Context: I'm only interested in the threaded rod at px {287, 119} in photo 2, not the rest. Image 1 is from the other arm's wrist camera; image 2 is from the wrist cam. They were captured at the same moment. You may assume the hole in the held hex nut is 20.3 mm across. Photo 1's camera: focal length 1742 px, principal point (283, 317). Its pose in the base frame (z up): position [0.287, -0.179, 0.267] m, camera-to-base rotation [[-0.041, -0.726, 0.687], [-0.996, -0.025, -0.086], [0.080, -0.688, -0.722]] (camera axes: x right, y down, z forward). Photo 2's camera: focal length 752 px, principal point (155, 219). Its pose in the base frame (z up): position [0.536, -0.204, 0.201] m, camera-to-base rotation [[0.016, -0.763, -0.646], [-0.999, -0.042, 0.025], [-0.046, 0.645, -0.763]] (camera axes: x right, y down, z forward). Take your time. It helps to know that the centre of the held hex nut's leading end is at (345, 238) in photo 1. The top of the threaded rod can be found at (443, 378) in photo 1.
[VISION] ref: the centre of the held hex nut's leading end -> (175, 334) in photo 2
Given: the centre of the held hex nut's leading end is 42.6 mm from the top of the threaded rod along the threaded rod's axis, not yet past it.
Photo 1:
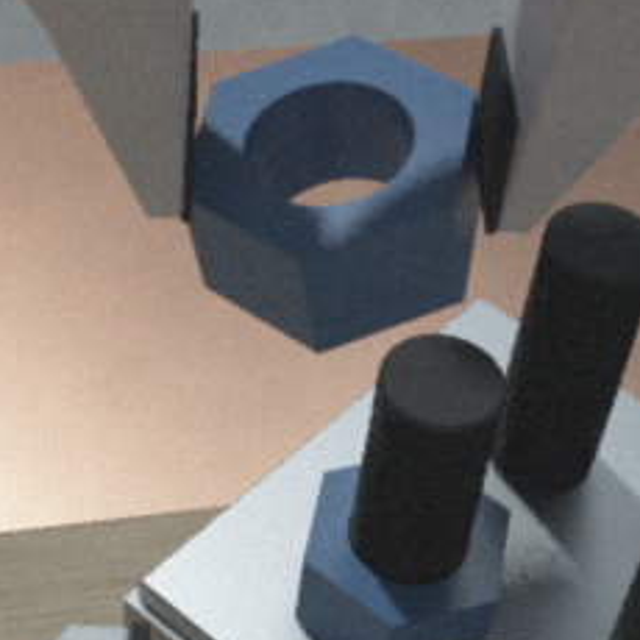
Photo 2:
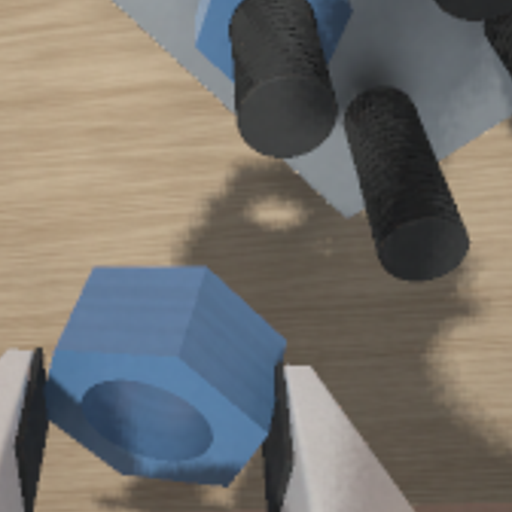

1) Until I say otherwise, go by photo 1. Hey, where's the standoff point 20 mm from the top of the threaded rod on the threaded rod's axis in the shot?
(463, 283)
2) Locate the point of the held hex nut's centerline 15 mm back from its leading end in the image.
(330, 153)
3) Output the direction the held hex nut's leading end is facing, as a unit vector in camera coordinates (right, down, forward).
[0.15, 0.63, 0.76]
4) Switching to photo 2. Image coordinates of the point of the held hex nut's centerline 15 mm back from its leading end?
(149, 411)
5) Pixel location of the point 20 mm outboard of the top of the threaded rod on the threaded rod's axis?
(297, 182)
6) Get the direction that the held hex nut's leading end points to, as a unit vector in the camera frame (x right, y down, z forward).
[0.27, -0.66, 0.70]
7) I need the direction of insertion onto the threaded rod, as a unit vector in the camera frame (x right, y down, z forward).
[0.05, -0.65, 0.76]
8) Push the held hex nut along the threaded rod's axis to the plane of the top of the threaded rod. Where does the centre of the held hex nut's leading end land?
(180, 178)
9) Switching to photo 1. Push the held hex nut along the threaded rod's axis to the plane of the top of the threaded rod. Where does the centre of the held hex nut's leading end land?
(314, 455)
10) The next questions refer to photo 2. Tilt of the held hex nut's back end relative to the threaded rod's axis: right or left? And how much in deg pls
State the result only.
left, 13.5 deg
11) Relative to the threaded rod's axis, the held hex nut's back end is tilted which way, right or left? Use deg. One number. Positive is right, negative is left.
-13.5
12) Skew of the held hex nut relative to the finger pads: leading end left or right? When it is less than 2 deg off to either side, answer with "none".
right
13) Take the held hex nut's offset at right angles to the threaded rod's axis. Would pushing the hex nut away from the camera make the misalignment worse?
Yes
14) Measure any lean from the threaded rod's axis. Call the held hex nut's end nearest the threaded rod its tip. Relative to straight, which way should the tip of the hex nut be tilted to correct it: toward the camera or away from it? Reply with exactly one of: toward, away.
away
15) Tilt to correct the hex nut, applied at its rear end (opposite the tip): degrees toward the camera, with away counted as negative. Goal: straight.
1.7°
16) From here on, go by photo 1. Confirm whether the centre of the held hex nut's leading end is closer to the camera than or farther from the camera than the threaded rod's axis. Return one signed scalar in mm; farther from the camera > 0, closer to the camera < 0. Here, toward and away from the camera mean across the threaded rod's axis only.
-19
